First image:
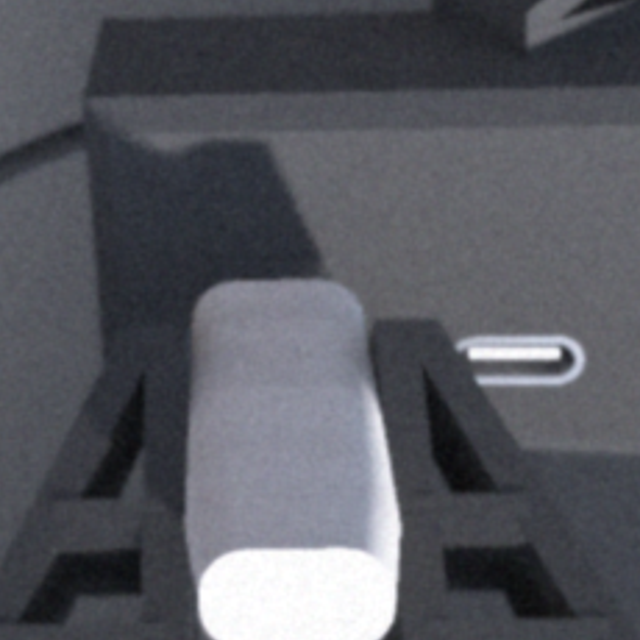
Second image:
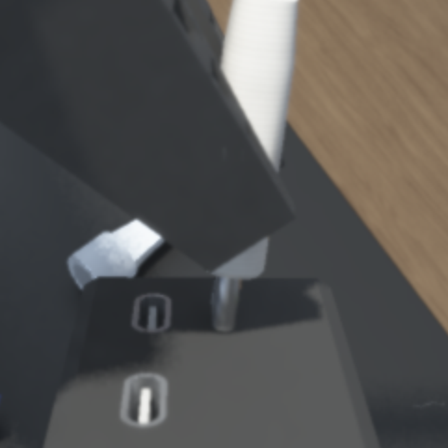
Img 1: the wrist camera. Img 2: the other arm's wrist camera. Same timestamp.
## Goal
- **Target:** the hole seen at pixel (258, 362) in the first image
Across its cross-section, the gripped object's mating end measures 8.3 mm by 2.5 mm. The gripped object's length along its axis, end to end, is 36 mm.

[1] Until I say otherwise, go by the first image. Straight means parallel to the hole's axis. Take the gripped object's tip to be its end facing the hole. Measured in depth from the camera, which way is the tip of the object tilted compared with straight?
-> Away from the camera

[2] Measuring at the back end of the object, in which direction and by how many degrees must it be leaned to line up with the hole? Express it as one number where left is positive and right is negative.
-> +2°

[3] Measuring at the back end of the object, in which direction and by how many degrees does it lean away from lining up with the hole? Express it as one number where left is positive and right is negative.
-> -2°

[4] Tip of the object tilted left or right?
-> Left

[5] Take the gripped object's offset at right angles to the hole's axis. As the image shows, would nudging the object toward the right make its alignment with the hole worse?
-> Yes

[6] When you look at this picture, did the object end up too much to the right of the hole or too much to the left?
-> right

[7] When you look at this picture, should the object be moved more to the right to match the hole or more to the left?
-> left

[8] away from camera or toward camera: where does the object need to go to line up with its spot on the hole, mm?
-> away from camera, 7.9 mm

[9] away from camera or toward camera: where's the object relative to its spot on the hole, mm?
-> toward camera, 7.9 mm

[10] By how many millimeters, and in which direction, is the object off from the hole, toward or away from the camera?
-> 7.9 mm toward the camera
